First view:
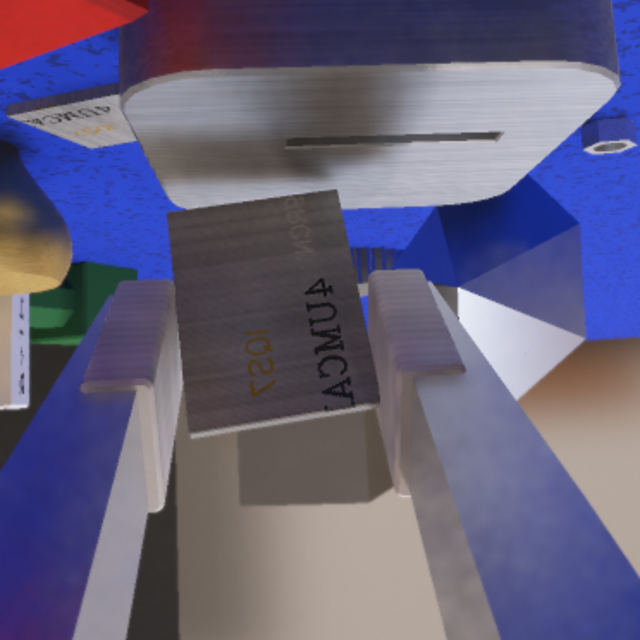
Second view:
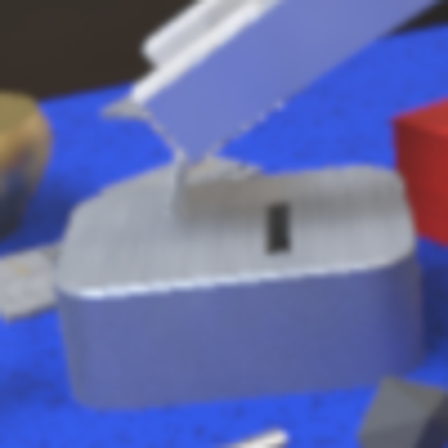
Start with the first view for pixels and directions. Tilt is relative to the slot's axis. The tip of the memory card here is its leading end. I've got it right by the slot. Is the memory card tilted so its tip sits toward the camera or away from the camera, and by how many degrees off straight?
Tip away from the camera, 19°

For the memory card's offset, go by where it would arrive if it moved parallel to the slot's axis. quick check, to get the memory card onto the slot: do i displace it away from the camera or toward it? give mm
toward the camera, 18 mm

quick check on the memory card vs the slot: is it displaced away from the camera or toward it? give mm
away from the camera, 18 mm

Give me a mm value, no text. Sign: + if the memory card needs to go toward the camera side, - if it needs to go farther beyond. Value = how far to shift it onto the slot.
18

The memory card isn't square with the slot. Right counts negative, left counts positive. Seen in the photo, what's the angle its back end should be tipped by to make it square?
7°

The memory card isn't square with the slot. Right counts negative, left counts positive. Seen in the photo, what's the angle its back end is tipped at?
-7°

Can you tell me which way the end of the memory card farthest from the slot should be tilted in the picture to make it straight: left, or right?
Left

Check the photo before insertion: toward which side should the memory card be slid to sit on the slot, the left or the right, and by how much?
The right, 19 mm

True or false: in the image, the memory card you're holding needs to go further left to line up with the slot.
False
